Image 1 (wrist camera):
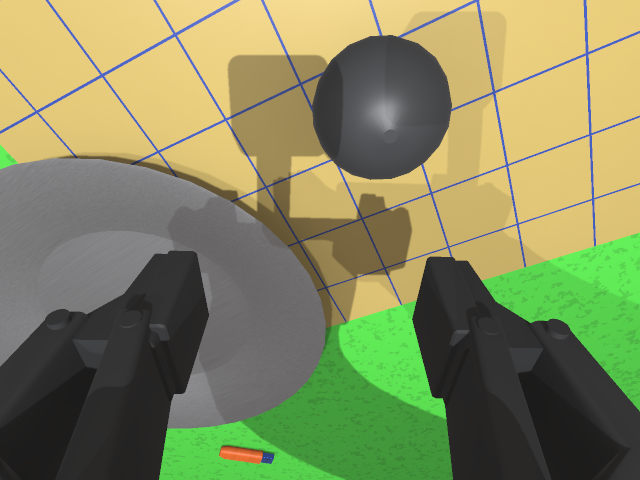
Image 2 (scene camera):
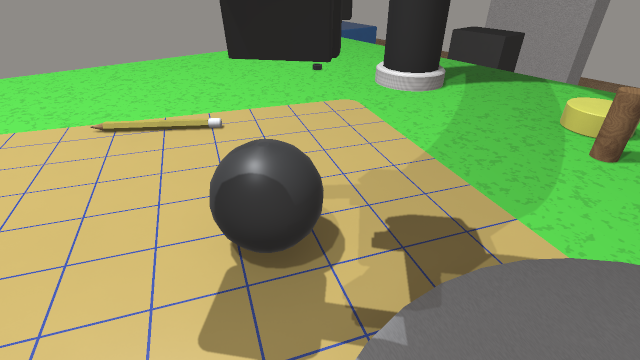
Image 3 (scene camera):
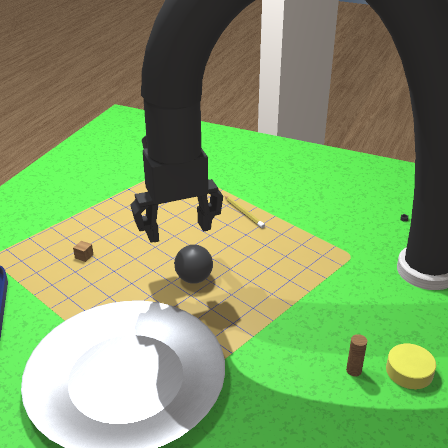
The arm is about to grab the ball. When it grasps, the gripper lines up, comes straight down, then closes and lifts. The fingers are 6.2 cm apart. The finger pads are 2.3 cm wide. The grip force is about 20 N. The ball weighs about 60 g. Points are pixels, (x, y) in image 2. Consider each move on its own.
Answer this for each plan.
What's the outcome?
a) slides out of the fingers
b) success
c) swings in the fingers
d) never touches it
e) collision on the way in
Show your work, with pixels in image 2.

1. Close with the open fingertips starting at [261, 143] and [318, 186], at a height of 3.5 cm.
Way in: a finger hits the ball at [297, 166].
Answer: e

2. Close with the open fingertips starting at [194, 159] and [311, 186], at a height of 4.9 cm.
Way in: clear.
The fingers overlap it by 0.9 cm from their tips.
They meet a corner or a slope.
That's too steep for friction to hold.
Answer: a
